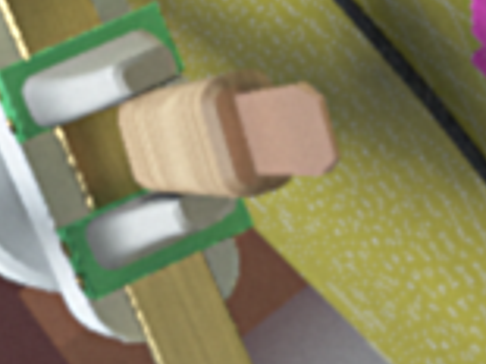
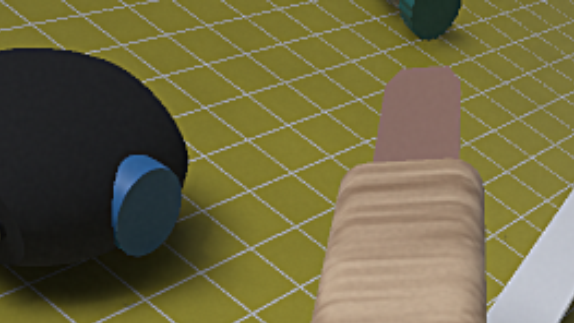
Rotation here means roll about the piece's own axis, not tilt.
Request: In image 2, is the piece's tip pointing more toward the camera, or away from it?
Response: away
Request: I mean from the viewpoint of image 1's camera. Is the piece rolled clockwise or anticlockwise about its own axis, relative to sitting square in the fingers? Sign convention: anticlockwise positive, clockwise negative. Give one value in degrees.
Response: -7
